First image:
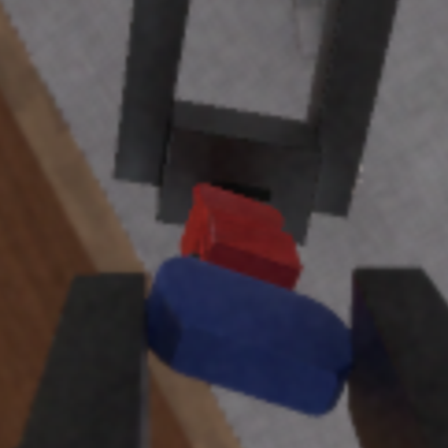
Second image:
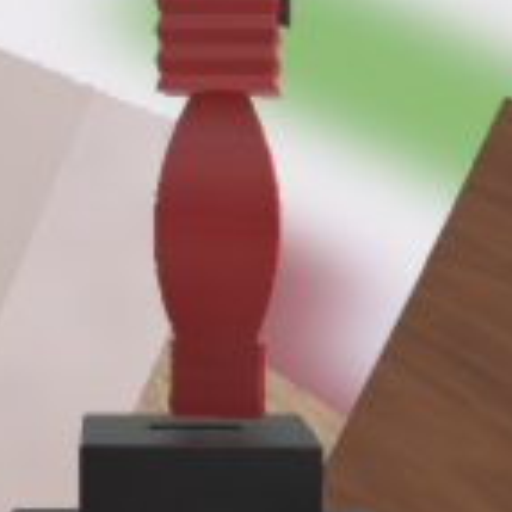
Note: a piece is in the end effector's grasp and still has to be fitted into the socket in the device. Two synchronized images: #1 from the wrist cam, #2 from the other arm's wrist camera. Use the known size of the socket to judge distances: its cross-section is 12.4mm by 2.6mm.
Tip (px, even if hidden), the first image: (224, 197)
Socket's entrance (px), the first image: (240, 190)
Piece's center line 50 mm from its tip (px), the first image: (239, 281)
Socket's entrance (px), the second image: (194, 427)
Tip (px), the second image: (216, 416)
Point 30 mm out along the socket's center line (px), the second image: (197, 187)
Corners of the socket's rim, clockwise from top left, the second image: (146, 424), (242, 425), (244, 429), (146, 429)
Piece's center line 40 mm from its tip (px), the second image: (220, 98)
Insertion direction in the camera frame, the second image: [0.00, 0.95, 0.30]
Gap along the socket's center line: 1.1 mm
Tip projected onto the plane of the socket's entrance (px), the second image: (216, 424)
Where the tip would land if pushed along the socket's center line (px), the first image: (224, 196)
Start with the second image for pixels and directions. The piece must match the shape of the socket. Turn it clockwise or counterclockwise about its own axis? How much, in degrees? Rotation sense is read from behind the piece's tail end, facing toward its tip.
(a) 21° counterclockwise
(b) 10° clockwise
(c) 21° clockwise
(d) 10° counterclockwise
d
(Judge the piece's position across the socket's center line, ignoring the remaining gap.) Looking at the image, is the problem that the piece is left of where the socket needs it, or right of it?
It's right of it.
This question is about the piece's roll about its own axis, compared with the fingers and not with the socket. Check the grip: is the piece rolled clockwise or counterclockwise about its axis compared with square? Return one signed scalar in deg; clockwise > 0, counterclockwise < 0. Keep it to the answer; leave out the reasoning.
20
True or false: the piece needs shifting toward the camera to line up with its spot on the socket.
True
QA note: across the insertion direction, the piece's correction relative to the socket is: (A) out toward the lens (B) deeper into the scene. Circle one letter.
A
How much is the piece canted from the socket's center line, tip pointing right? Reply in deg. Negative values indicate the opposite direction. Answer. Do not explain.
0
